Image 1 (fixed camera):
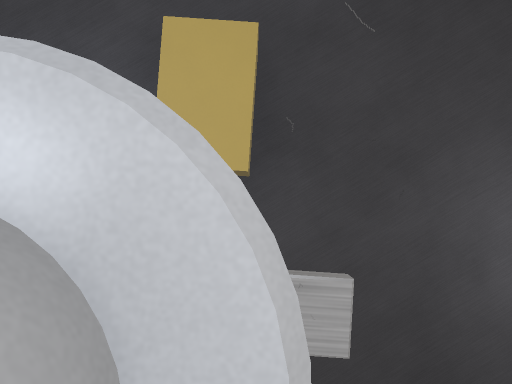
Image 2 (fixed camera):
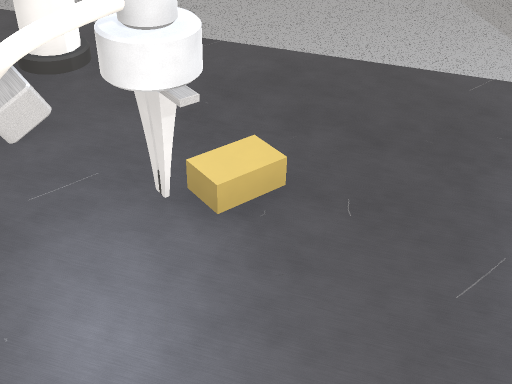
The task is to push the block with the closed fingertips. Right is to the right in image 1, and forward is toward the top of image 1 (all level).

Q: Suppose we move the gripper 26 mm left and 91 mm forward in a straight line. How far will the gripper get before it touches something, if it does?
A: About 39 mm
